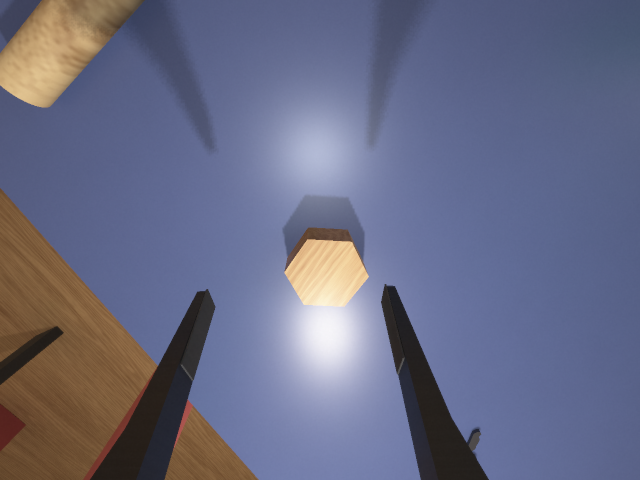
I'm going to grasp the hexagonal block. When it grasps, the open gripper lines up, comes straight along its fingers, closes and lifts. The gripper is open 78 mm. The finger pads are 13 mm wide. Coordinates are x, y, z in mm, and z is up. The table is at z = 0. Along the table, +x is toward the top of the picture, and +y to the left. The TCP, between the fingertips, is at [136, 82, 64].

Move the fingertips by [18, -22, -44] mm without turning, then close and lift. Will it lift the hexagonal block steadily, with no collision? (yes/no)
no
